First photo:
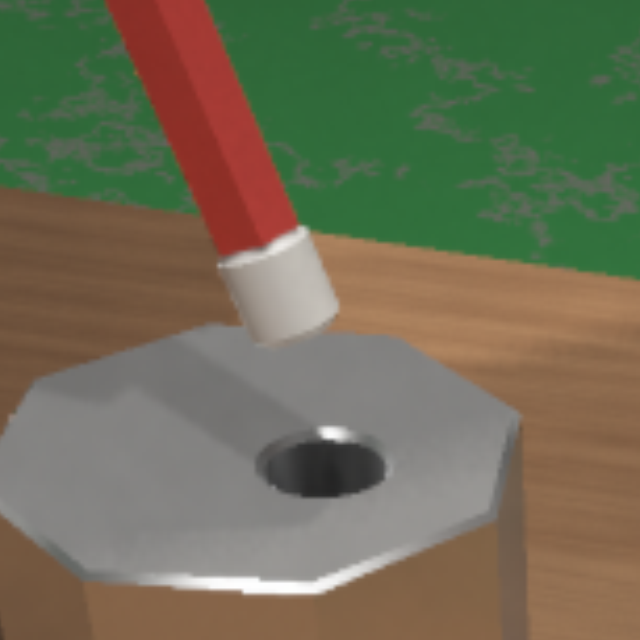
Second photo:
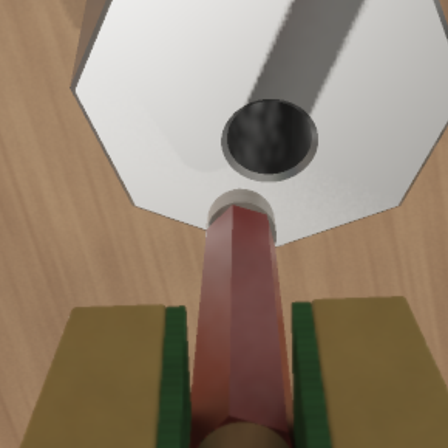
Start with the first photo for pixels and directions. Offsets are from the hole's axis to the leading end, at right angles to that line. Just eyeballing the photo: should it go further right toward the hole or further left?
It should go further right.
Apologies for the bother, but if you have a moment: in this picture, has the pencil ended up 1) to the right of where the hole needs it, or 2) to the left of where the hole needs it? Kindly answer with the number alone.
2
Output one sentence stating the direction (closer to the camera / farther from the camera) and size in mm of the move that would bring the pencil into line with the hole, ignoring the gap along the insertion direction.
Move it 5 mm farther from the camera.
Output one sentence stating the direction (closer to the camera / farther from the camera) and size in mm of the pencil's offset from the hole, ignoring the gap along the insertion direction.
The pencil is 5 mm closer to the camera.
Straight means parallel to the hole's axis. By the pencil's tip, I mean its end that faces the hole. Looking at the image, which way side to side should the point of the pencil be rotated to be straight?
Left
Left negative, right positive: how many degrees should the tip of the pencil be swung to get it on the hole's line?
-18°
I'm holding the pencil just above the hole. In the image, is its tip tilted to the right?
Yes
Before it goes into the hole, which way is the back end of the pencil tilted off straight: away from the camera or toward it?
The back end is tilted 11° away from the camera.
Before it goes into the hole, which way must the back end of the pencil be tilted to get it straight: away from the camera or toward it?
The back end must be tilted 11° toward the camera.
